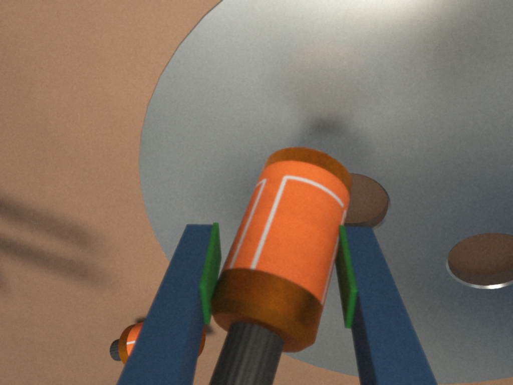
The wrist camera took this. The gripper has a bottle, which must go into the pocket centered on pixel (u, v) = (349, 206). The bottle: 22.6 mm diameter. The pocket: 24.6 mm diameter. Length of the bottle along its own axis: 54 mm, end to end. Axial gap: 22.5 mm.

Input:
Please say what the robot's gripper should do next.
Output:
Tilt the bottle's rear end 6.1 deg right and 17.5 deg closer to the camera, pivoting on its leading end. Shift the bottle 12.4 mm right and 26.6 mm farther from the camera. Then guide it straight in.
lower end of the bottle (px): [309, 172]
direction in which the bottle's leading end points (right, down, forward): [0.31, -0.79, 0.53]
